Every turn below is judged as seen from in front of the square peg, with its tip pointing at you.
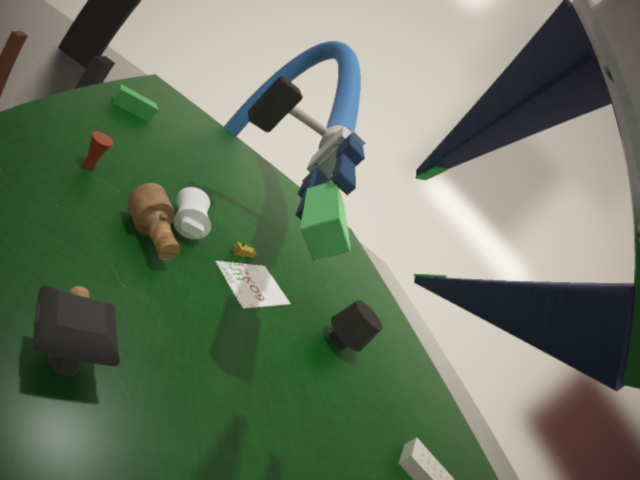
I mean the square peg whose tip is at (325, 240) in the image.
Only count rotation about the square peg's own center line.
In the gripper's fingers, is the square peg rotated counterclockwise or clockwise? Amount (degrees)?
28° clockwise
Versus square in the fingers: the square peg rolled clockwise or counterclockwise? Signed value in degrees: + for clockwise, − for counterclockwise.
28
